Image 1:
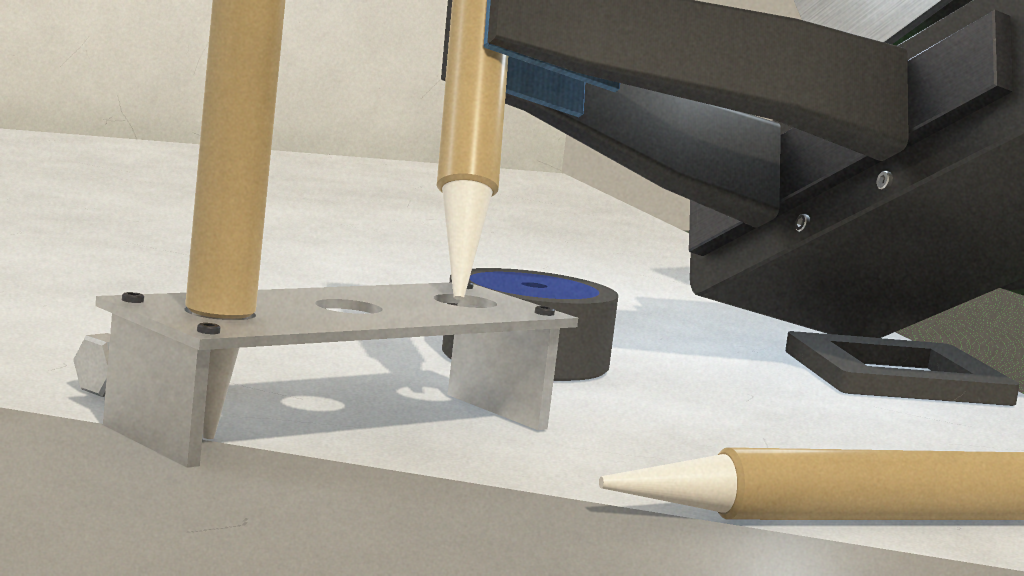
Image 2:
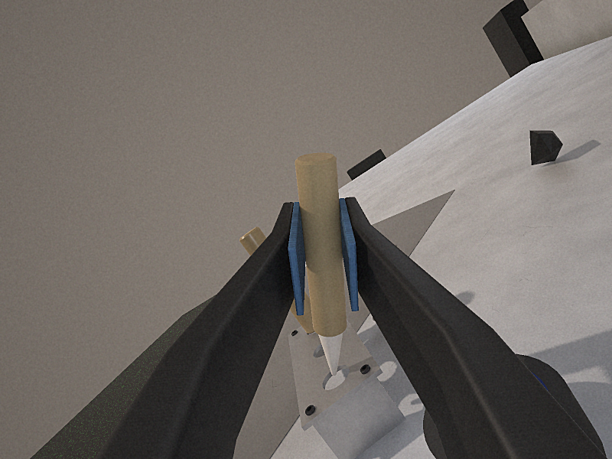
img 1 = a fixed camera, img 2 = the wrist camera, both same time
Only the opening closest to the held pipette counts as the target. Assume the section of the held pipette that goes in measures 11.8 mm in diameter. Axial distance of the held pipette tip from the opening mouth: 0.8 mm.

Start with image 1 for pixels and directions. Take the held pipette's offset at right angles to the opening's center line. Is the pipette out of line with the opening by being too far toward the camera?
Yes

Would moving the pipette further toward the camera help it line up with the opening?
No

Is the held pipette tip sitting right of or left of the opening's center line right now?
Left

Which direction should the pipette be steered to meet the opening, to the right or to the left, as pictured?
It should be steered to the right.

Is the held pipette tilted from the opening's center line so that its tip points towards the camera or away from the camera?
Towards

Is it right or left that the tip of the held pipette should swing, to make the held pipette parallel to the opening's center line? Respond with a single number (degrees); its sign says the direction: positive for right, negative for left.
-2

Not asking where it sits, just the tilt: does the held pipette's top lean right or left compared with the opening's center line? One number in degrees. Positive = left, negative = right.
2

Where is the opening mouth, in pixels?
(465, 300)

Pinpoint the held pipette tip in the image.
(458, 297)

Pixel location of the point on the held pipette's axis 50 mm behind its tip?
(474, 103)

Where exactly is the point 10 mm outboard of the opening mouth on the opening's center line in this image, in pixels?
(470, 258)

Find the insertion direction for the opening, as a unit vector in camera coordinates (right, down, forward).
[-0.12, 0.98, 0.18]

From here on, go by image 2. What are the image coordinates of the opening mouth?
(335, 377)

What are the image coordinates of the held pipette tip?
(334, 373)

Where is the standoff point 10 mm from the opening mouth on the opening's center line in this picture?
(323, 360)

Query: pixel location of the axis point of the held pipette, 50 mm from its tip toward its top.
(326, 281)

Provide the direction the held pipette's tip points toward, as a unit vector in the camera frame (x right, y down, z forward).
[0.09, 0.91, 0.41]

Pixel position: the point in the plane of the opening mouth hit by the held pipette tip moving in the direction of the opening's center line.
(335, 374)

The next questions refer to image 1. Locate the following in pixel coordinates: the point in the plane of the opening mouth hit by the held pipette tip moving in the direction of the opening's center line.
(458, 301)

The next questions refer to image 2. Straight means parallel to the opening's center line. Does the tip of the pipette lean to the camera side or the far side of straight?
It leans to the far side, by 24°.

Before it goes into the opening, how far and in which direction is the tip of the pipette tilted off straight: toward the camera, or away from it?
24° away from the camera
